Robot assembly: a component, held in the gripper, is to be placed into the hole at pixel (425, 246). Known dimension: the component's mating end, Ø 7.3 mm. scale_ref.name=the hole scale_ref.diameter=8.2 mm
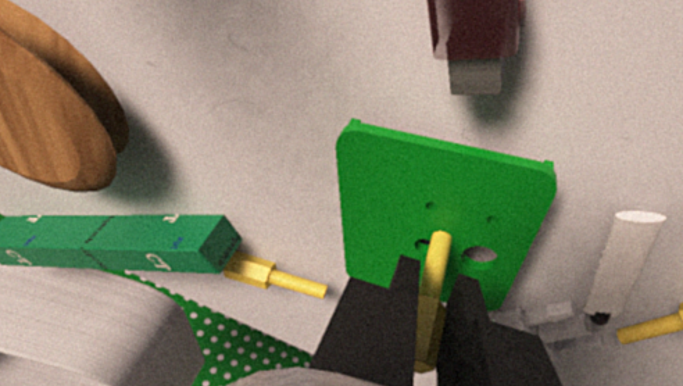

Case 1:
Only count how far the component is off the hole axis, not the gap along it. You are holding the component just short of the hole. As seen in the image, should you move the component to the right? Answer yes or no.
No
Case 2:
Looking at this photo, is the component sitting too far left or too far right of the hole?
It's sitting too far right.
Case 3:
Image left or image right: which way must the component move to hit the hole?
Image left
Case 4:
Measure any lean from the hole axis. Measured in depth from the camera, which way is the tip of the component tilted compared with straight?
Toward the camera
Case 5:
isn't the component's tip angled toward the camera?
yes
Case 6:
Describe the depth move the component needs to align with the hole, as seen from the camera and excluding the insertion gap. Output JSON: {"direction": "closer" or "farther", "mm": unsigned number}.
{"direction": "farther", "mm": 7}
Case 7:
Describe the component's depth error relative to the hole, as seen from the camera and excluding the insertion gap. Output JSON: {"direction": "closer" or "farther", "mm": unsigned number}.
{"direction": "closer", "mm": 7}
